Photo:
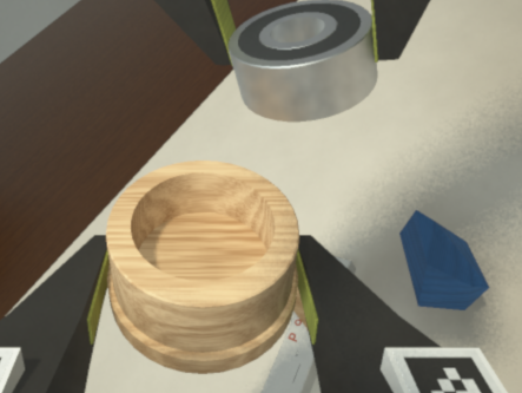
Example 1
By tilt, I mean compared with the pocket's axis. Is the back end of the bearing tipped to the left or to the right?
left
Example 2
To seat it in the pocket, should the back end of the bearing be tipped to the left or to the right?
right
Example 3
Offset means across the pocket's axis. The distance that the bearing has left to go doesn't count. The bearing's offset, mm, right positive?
25 mm
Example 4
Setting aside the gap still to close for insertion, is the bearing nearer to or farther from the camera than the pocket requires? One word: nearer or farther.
farther
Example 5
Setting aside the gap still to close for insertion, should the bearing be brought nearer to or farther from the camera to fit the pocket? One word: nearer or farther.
nearer
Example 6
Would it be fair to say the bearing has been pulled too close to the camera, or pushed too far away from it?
pushed
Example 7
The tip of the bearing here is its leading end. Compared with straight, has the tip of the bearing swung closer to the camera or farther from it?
farther
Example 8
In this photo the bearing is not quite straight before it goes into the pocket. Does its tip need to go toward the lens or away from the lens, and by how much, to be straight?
Toward the lens, 4°
